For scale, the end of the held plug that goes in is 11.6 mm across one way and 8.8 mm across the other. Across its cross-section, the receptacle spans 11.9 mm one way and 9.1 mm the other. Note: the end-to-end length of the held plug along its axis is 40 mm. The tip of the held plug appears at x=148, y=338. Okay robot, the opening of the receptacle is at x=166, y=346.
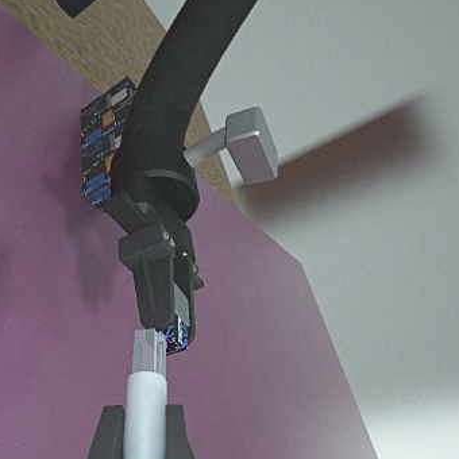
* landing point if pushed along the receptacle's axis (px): x=150, y=247

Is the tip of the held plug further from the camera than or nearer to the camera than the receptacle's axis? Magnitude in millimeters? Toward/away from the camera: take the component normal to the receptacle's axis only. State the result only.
75 mm nearer

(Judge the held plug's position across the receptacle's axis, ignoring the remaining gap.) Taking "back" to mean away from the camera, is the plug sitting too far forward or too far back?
too far forward

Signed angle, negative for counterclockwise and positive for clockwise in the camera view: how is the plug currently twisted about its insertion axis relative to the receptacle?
17°

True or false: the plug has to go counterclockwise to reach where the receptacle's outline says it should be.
True.
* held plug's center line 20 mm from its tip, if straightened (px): x=147, y=395
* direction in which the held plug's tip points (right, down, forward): [0.02, -0.74, 0.67]

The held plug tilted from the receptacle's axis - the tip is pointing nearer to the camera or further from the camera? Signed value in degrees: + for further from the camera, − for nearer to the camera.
-2
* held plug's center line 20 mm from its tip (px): x=146, y=396
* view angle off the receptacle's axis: 58°
